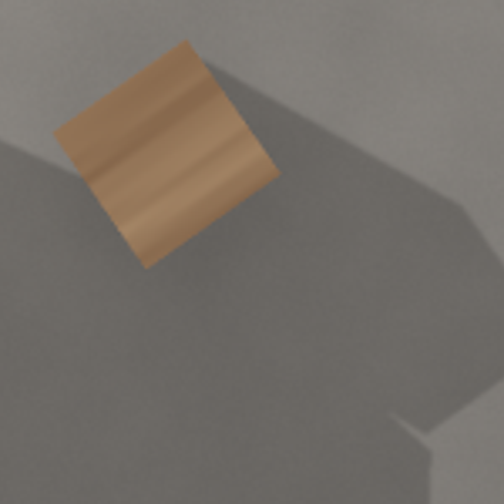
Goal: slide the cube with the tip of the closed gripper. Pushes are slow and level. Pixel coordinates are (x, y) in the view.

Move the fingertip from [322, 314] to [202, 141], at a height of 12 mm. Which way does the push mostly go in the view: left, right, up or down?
up

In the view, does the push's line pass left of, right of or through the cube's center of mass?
Right of it

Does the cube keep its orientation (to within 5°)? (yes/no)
no
